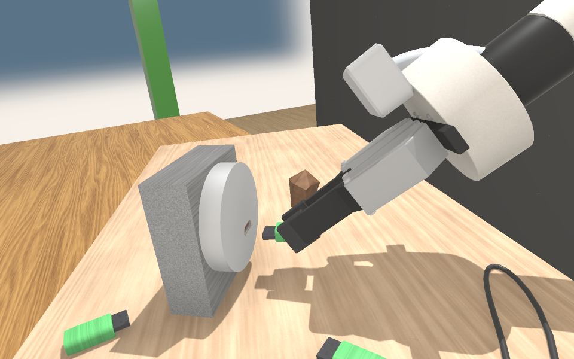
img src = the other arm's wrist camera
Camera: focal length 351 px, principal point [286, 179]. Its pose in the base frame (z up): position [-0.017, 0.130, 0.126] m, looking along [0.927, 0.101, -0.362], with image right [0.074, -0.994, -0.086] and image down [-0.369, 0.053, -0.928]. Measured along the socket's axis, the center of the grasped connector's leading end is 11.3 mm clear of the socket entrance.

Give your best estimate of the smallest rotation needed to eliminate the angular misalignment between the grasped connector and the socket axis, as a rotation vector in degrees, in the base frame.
[0, 0, -5]
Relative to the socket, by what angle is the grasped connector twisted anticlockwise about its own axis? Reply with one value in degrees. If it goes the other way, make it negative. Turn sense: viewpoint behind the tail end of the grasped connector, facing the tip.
-2
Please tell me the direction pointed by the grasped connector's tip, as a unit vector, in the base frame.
[0.03, 1.00, 0.00]
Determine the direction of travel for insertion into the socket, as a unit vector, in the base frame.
[0.13, 0.99, 0.00]
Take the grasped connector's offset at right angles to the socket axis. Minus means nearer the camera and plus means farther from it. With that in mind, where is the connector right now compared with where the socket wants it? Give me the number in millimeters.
+3.7 mm
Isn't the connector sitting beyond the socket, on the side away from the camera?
Yes
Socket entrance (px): [247, 227]
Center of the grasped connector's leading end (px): [264, 232]
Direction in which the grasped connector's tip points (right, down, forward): [-0.99, 0.04, 0.13]
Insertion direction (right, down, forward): [-0.98, 0.01, 0.22]
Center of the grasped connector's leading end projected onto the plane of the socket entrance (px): [249, 231]
